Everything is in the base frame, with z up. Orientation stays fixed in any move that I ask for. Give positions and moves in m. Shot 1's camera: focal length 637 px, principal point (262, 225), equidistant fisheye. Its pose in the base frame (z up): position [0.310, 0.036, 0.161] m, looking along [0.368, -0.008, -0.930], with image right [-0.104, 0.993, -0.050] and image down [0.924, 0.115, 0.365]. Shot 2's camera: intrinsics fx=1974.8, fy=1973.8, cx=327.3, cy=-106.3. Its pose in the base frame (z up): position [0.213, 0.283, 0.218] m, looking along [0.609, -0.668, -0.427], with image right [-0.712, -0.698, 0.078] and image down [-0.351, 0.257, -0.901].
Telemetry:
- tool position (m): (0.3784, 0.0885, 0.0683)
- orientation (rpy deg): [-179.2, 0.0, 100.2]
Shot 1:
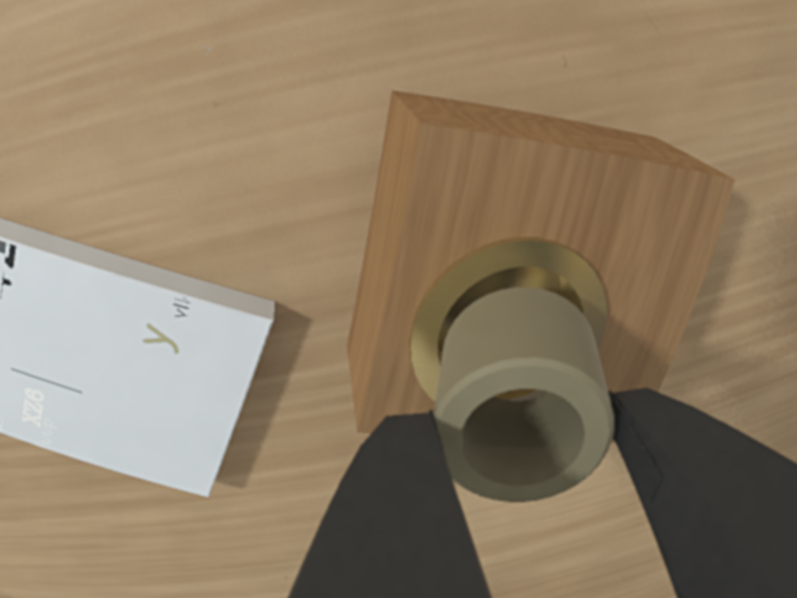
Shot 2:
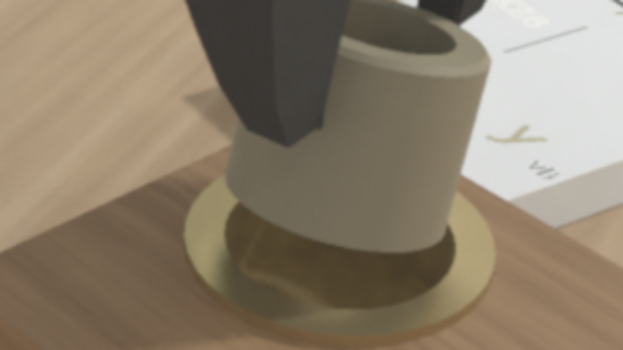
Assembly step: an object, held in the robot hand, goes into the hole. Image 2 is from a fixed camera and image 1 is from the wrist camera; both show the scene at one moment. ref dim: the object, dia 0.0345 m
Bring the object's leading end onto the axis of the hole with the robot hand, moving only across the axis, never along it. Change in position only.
(-0.0016, -0.0002, 0.0000)
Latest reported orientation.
[-179.2, 0.0, 100.2]
